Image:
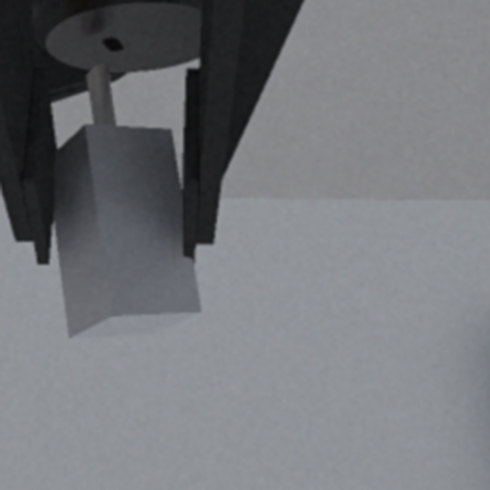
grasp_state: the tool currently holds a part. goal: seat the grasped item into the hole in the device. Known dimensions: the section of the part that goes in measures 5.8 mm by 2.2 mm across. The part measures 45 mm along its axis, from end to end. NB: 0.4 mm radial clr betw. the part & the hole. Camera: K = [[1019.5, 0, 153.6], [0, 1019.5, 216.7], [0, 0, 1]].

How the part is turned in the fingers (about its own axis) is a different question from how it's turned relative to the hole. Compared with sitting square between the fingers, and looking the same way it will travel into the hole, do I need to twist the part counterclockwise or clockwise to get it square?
counterclockwise

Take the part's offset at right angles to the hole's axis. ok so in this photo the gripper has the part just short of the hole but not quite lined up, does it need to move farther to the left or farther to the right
farther to the right

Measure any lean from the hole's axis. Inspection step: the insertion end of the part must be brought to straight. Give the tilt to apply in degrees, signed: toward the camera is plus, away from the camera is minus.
4°

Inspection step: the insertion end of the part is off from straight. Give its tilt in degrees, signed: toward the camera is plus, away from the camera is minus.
-4°

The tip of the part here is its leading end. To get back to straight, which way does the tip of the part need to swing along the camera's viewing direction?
Toward the camera

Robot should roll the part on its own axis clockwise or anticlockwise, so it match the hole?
anticlockwise

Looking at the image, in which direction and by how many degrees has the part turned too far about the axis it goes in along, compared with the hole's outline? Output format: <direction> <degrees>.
clockwise 42

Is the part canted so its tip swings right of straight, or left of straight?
Left

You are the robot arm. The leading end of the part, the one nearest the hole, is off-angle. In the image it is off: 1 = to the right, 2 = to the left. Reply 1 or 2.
2
